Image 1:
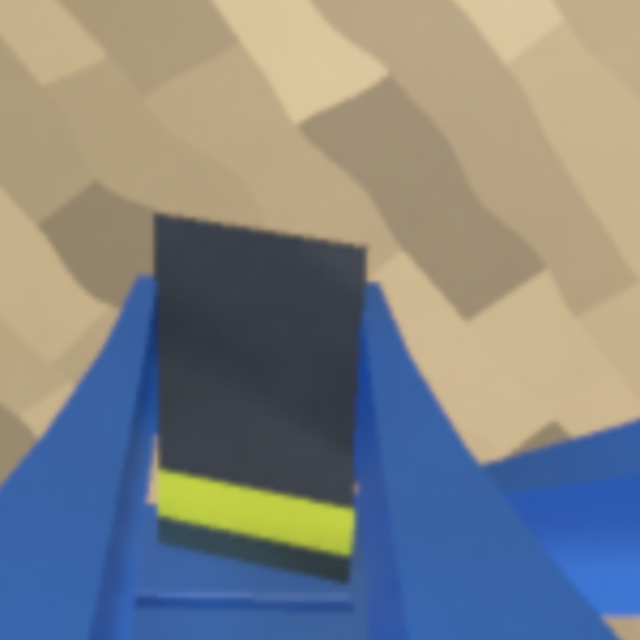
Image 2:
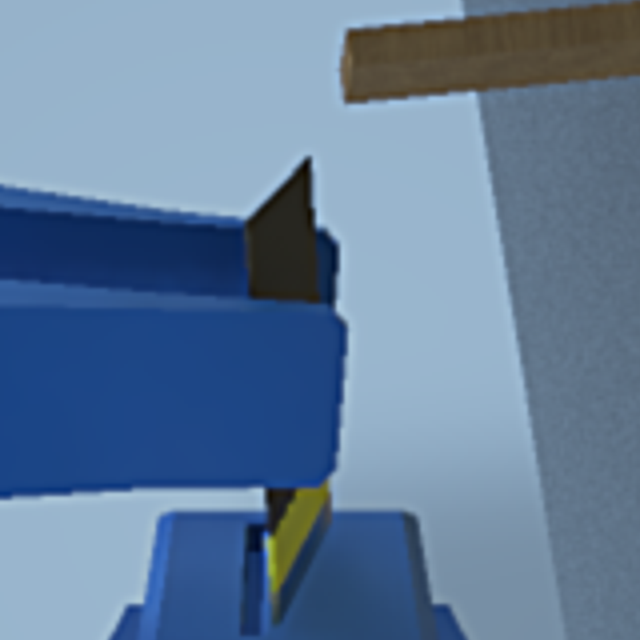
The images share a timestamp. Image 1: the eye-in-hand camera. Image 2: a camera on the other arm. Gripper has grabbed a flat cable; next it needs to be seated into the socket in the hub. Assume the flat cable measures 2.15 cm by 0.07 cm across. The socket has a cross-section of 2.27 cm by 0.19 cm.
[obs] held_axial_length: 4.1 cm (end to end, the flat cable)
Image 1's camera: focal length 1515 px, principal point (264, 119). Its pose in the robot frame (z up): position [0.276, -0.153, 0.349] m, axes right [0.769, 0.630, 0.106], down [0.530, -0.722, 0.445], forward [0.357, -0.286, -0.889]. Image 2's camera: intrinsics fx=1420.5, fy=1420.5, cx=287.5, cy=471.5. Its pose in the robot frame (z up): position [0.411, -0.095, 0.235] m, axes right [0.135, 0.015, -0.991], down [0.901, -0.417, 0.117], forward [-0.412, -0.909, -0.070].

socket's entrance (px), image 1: (243, 602)
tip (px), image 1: (252, 561)
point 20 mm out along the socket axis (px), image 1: (246, 441)
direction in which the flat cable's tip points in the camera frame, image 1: [-0.02, 0.90, 0.43]
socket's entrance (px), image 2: (254, 574)
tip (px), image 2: (304, 570)
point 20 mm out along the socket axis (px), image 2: (252, 402)
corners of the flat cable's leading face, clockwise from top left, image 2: (326, 521), (332, 522), (280, 625), (273, 624)
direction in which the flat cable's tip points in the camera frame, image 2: [0.06, 0.89, 0.46]
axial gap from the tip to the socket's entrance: 1 mm
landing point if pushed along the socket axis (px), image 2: (304, 578)
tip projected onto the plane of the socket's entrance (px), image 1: (252, 569)

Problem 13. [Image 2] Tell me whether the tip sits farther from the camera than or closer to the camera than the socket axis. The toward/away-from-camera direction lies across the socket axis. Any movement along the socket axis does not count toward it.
closer

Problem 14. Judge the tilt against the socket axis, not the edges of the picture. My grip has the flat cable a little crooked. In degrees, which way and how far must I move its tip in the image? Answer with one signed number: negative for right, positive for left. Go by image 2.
3°

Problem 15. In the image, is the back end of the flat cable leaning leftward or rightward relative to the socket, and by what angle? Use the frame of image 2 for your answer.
Leftward, 3°

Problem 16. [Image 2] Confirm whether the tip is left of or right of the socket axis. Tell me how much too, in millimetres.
right, 5 mm

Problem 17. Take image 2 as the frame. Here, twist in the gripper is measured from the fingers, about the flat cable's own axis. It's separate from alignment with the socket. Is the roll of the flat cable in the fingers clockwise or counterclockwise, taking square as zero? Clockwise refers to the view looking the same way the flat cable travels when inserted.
clockwise

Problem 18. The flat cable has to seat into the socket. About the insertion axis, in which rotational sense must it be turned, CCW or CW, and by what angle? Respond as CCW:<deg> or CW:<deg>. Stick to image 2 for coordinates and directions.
CCW:16

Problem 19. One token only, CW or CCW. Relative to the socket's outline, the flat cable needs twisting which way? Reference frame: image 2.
CCW

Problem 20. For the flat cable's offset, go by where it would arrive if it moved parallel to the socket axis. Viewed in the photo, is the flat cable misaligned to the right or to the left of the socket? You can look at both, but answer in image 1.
Right

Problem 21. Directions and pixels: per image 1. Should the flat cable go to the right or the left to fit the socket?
It should go to the left.
